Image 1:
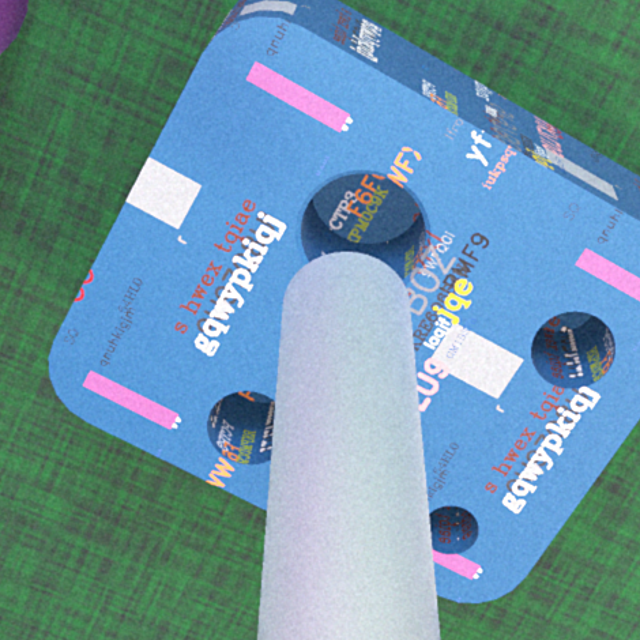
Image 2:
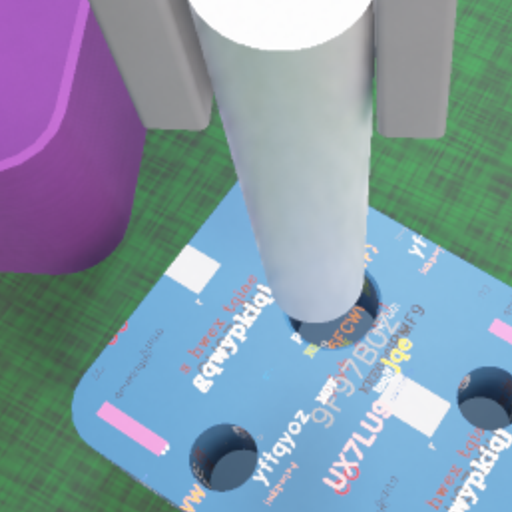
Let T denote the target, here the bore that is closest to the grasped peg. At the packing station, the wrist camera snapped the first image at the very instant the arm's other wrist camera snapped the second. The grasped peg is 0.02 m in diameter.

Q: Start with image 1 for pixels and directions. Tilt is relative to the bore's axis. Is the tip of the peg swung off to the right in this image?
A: No.
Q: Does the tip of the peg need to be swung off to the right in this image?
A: Yes.
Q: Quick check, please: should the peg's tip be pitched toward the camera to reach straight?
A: No
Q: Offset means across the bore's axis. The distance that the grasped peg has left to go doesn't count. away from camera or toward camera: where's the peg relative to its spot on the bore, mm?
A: away from camera, 3.8 mm
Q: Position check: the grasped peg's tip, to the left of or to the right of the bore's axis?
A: Left
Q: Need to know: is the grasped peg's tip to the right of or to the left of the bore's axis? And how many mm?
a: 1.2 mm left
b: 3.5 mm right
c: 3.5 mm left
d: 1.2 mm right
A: a
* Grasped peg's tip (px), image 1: (346, 309)
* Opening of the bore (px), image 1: (363, 235)
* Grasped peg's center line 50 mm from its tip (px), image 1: (347, 493)
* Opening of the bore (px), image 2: (332, 303)
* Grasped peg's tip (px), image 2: (316, 276)
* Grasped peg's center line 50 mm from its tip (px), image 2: (305, 184)
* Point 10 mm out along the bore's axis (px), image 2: (329, 287)
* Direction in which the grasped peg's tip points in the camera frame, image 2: [-0.06, 0.29, 0.95]
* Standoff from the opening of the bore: 24.7 mm
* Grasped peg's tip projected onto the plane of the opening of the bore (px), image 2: (324, 317)
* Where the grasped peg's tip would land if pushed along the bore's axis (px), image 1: (353, 255)
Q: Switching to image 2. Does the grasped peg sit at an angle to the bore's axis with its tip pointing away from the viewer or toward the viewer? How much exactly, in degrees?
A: Away, 6°
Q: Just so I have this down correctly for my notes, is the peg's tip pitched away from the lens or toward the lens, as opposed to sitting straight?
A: Away
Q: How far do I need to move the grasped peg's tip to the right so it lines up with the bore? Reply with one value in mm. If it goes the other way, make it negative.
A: +2.5
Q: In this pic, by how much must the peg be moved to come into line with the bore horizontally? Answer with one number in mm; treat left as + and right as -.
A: -2.5 mm
